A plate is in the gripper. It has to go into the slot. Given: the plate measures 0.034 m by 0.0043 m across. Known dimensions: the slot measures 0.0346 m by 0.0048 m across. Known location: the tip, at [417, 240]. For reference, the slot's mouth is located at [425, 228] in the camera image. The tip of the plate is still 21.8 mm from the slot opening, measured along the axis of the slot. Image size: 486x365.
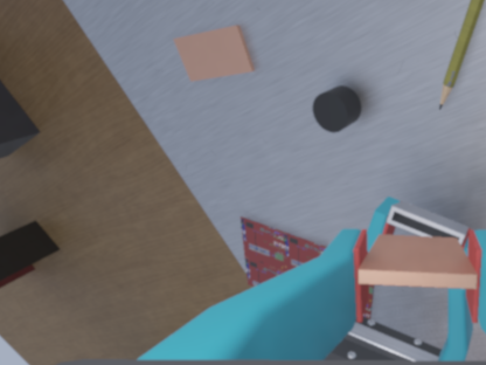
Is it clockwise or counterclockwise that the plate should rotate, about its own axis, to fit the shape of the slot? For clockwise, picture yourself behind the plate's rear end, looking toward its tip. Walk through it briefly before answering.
Across its tip, its midline runs from [379, 239] to [456, 242]
Matched to the slot, that would run from [381, 227] to [453, 254]
So it's rolled about 18° counterclockwise
Answer: clockwise

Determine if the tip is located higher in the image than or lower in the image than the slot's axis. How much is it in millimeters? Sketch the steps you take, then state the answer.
Tip at [417, 240], slot at [425, 228]
Gap along the axis ≈ 21.8 mm
Pushed straight in, it lands at [425, 233]
Its miss has a component of 5.1 px down in the image
Scale that way ≈ 2.04 px/mm
Offset = 5.1 / 2.04 = 2.5 mm
Answer: 2.5 mm lower

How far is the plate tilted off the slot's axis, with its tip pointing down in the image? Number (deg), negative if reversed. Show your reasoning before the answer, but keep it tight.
Tip at [417, 240]
50 mm back along its center line: [417, 265]
If it were straight, that would be at [393, 264]
The difference has a component of 0.2 px down in the image
At about 2.98 px/mm, that's 0.2 / 2.98 = 0.1 mm
Its rear end leans asin(0.1 / 50) = 0° that way
Answer: 0

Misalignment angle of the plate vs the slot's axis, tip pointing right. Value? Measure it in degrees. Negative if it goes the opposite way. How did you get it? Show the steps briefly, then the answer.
Tip at [417, 240]
50 mm back along its center line: [417, 265]
If it were straight, that would be at [393, 264]
The difference has a component of 23.5 px right
At about 2.99 px/mm, that's 23.5 / 2.99 = 7.9 mm
Its rear end leans asin(7.9 / 50) = 9° that way, so its tip points left
Answer: -9

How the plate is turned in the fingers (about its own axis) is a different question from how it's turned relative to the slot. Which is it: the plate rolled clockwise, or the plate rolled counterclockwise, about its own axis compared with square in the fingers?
clockwise

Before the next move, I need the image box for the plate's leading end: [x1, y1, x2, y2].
[379, 234, 456, 247]

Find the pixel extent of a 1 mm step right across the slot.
2.0
